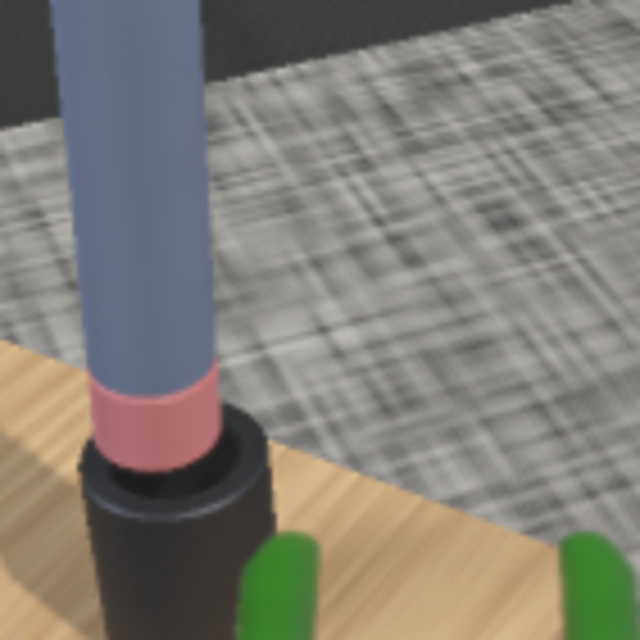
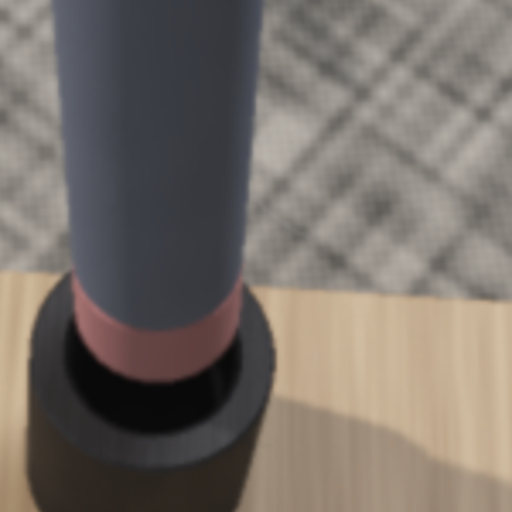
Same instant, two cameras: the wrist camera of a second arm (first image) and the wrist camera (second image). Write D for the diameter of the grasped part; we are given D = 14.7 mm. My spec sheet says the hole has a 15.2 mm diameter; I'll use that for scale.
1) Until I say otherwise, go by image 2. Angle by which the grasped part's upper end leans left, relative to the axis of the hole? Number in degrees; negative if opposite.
4

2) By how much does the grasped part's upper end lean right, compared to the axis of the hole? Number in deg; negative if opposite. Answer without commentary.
-4

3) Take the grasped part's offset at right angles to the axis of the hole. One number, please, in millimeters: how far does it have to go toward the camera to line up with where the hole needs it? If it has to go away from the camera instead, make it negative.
+2.2 mm

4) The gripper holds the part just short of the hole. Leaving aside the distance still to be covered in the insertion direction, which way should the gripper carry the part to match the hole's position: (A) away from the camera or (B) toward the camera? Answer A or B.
B

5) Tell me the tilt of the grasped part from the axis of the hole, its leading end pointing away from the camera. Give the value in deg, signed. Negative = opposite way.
1

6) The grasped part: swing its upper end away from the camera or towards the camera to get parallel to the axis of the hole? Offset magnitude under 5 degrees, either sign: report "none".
none
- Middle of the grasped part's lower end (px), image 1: [157, 434]
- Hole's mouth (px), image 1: [173, 453]
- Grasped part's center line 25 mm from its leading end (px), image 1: [144, 260]
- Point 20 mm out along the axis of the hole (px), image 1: [155, 316]
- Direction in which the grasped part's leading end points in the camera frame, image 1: [-0.03, 0.82, 0.58]
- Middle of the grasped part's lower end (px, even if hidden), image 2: [157, 309]
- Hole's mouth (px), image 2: [153, 352]
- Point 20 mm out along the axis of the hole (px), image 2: [167, 255]
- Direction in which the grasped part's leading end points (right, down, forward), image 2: [0.00, 0.51, 0.86]
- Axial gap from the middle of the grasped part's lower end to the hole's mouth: 4.5 mm
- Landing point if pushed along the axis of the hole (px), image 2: [154, 329]
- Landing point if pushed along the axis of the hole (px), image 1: [161, 463]

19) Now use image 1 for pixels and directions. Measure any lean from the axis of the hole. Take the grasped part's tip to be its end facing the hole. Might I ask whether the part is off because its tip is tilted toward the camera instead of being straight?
No

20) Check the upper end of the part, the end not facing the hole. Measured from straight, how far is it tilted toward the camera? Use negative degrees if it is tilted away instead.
2°
